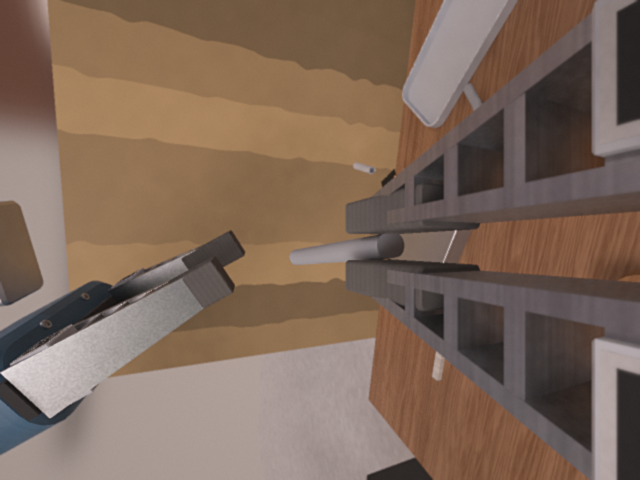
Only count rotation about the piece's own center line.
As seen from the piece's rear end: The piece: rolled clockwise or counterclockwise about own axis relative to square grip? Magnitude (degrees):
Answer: Counterclockwise, 7°

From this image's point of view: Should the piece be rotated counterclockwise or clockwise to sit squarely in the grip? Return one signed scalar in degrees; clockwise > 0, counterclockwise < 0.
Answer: 7
